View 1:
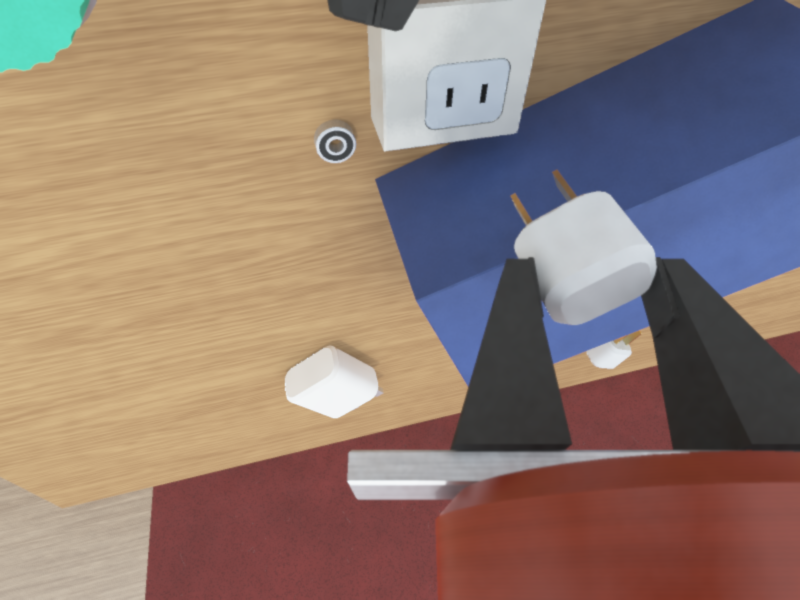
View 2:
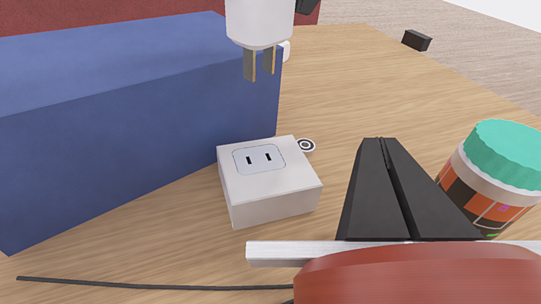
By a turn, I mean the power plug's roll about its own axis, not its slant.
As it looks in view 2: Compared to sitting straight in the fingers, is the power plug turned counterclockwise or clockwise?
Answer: counterclockwise

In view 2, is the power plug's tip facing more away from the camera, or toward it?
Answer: away

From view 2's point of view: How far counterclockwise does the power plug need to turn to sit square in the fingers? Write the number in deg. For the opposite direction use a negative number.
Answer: -28

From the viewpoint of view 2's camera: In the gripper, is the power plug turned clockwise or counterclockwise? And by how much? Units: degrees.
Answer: counterclockwise, 28°

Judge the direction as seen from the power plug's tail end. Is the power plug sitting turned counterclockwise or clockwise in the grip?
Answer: counterclockwise
